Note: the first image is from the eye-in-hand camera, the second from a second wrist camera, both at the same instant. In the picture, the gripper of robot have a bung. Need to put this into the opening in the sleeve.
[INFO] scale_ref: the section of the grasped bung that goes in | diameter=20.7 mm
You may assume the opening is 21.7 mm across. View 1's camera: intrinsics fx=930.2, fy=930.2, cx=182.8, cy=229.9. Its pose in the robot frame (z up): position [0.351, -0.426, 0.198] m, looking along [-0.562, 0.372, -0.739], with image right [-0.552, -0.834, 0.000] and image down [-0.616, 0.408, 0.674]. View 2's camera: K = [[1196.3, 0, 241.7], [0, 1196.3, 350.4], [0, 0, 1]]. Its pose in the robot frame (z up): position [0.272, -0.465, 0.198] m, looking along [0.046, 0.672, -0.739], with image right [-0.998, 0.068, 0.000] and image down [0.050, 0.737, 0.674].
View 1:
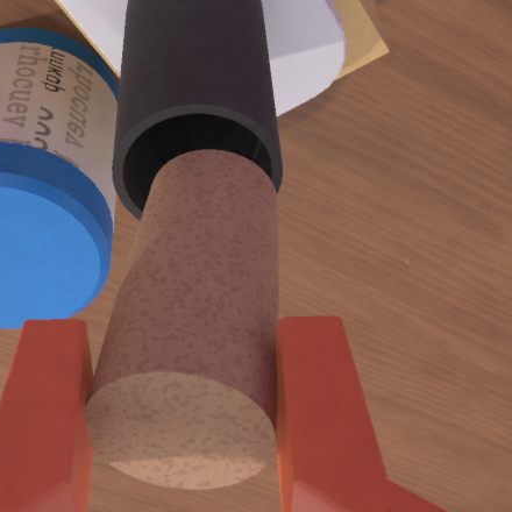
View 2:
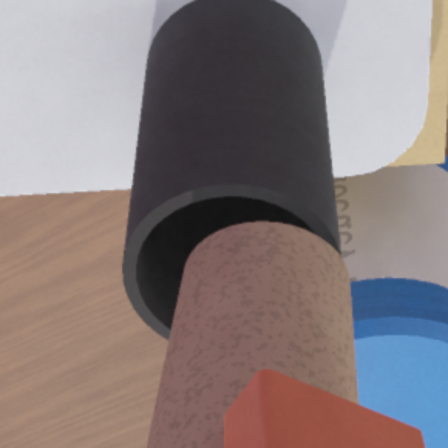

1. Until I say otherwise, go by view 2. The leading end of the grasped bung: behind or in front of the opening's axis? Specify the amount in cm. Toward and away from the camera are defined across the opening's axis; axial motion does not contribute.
0.06 cm in front
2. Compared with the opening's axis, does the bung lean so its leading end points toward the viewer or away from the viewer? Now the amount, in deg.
6° toward
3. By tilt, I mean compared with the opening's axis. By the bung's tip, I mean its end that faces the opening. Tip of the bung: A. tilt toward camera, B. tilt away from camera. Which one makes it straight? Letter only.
B
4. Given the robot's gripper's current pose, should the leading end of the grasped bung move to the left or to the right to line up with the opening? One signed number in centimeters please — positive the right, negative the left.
-0.38
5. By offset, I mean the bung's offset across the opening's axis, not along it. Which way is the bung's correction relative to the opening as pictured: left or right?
Left
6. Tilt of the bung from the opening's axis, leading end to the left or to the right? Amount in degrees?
4° right
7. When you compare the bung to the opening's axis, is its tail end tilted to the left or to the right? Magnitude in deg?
4° left
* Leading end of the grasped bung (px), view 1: [213, 200]
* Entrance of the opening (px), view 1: [197, 175]
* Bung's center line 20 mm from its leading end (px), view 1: [198, 299]
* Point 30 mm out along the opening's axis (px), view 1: [200, 331]
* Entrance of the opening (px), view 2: [232, 276]
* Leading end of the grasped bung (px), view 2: [266, 283]
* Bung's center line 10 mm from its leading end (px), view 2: [261, 351]
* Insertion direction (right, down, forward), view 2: [0.00, -0.67, 0.74]
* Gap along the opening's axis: 0.22 cm
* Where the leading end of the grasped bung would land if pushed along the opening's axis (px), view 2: [265, 271]
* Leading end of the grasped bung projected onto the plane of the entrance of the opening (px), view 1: [213, 190]
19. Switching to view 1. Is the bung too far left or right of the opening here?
right
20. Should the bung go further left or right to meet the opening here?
left
